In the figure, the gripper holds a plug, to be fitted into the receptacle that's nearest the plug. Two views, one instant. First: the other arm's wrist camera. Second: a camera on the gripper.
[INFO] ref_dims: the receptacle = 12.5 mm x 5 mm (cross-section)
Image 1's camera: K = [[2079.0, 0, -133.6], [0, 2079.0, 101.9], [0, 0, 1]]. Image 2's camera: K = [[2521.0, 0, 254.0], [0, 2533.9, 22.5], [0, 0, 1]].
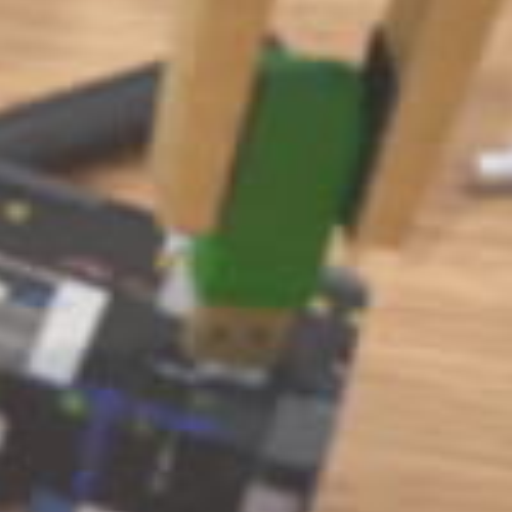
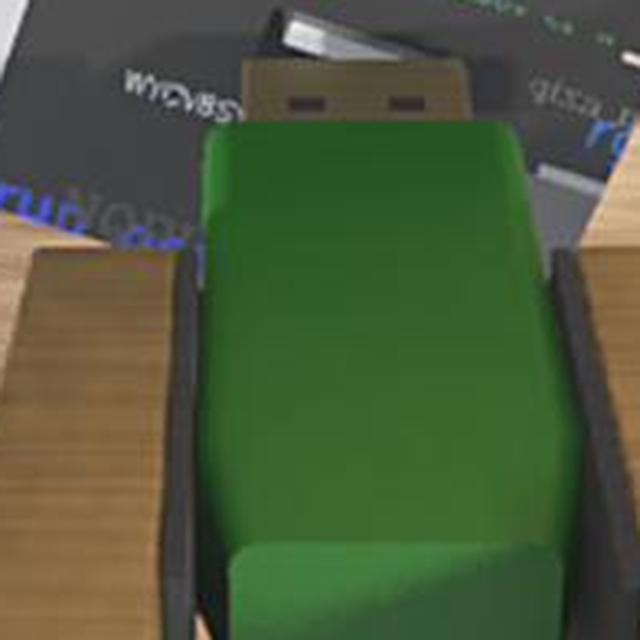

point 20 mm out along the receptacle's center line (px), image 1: (263, 251)
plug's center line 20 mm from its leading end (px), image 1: (261, 239)
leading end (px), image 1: (228, 354)
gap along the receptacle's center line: 1.9 mm
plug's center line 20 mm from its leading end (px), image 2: (366, 280)
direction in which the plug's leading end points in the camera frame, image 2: [0.00, -0.41, 0.91]
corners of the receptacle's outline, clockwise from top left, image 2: (274, 4), (485, 75), (452, 151), (243, 82)
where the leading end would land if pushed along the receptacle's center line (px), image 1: (225, 365)
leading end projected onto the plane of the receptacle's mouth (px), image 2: (350, 79)
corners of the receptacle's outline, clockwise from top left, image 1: (189, 339), (279, 368), (272, 391), (181, 362)
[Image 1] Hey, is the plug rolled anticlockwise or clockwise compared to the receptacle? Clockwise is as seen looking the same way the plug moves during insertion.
anticlockwise
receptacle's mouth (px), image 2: (364, 79)
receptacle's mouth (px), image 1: (230, 365)
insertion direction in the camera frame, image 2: [0.00, -0.41, 0.91]
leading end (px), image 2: (352, 94)
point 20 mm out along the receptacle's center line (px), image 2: (380, 259)
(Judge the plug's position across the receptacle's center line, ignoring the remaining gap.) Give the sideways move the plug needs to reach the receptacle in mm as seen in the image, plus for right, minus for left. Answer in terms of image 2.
+0.8 mm
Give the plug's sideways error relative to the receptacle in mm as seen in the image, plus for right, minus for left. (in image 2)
-0.8 mm
